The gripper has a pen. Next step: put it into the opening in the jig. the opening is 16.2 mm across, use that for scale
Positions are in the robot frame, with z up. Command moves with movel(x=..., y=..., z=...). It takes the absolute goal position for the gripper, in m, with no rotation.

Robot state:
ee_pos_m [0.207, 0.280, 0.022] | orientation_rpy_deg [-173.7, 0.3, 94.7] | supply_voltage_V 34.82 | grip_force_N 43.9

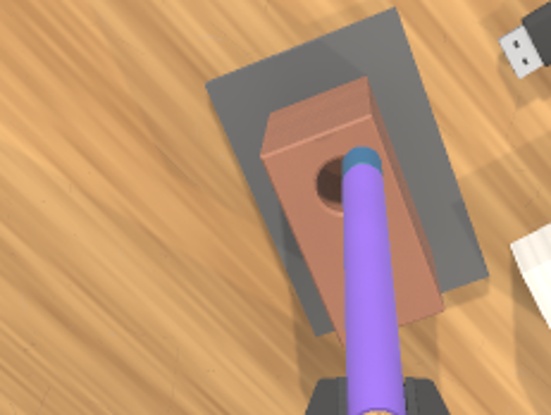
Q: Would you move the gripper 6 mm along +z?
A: movel(x=0.207, y=0.280, z=0.028)
